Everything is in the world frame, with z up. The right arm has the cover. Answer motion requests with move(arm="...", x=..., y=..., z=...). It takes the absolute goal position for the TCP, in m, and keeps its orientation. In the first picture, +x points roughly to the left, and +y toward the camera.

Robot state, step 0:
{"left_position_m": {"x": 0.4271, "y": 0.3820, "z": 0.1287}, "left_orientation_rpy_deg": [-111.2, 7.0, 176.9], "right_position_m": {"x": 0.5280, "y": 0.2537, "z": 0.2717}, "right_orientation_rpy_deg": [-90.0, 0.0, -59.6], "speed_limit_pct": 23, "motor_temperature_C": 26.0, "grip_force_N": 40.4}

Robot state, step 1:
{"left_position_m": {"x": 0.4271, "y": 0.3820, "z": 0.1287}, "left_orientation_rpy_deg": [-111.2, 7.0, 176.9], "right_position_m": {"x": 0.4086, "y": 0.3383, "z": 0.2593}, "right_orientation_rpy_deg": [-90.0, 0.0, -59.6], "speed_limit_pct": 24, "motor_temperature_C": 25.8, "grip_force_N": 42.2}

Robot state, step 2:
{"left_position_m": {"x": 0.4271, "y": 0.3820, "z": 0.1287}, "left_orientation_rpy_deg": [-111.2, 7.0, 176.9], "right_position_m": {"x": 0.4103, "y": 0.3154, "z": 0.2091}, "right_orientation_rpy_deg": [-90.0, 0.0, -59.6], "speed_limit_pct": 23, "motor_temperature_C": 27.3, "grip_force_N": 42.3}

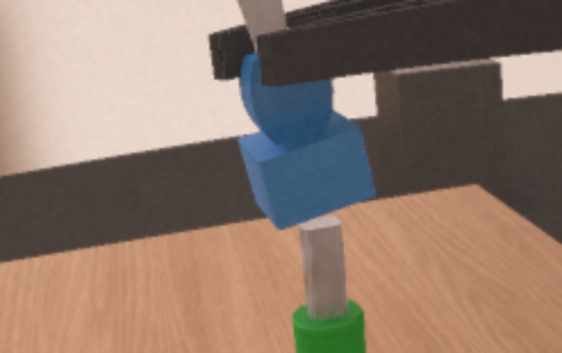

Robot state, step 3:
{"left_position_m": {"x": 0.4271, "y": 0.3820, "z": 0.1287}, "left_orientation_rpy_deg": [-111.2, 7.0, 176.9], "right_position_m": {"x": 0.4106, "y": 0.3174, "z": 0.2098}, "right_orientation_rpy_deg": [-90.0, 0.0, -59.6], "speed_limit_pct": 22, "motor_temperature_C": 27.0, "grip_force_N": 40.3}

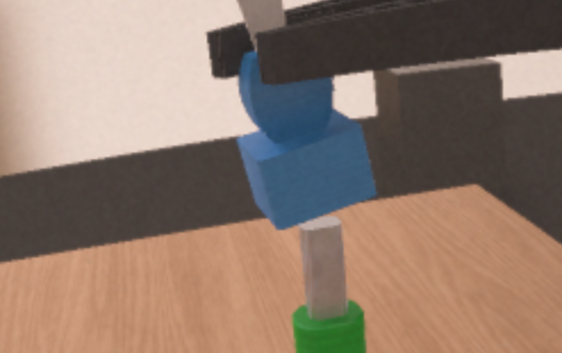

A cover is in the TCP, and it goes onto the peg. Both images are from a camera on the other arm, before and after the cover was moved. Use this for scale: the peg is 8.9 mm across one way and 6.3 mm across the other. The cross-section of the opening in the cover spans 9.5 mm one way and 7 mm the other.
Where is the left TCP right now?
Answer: {"x": 0.4271, "y": 0.3820, "z": 0.1287}
